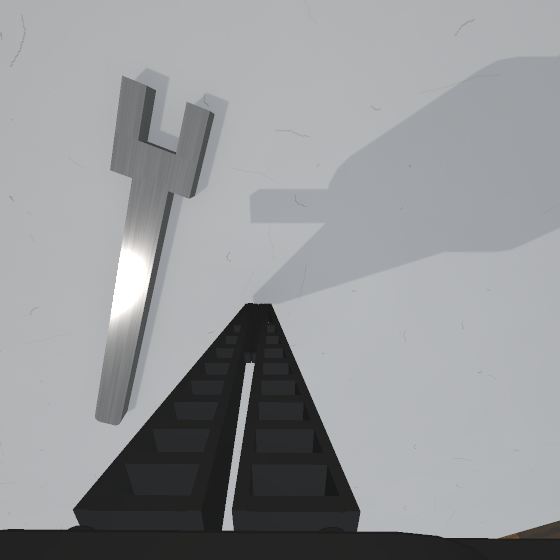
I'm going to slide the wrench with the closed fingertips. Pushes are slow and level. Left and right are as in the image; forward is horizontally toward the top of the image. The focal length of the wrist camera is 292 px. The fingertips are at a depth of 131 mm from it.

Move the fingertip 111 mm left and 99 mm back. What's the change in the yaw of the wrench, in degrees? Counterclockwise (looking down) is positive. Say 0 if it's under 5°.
0
